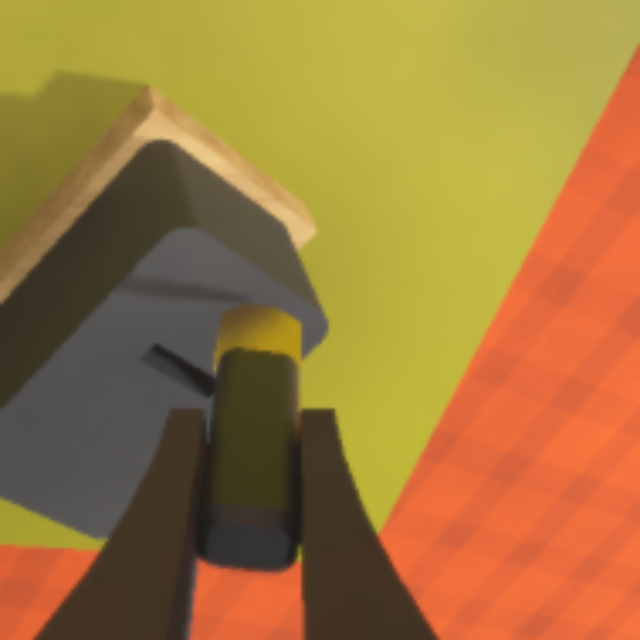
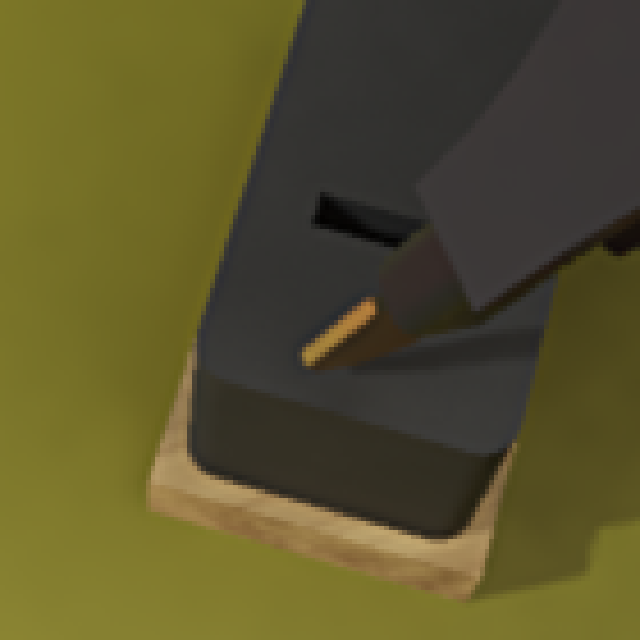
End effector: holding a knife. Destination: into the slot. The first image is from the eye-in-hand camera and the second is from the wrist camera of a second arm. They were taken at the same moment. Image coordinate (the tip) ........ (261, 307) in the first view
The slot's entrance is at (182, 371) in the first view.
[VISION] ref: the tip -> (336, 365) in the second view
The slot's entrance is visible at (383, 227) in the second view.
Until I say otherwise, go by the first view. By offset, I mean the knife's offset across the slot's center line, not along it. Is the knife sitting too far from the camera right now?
No

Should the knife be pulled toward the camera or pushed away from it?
pushed

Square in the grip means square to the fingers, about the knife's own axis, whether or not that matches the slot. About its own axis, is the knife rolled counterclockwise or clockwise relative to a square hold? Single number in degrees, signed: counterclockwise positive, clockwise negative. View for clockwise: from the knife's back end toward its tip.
-8

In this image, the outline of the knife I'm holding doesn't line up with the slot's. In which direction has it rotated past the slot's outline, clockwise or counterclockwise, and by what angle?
Counterclockwise, 35°.

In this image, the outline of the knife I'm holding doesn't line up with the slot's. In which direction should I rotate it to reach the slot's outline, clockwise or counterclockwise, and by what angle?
Clockwise, 35°.

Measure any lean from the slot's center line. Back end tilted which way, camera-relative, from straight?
Toward the camera.

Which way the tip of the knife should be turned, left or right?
It should be turned to the left.
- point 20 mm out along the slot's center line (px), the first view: (196, 428)
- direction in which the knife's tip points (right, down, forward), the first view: [0.00, -0.41, 0.91]
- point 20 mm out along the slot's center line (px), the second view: (400, 164)
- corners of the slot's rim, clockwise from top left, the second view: (321, 192), (455, 230), (446, 263), (311, 224)
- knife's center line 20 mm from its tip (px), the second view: (393, 322)
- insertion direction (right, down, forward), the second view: [-0.01, 0.33, 0.94]
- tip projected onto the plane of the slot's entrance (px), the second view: (334, 371)
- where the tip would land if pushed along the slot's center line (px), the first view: (258, 301)

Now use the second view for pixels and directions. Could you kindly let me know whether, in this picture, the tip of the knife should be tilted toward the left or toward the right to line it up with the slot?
The tip should be tilted toward the right.

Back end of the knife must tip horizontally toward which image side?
Left
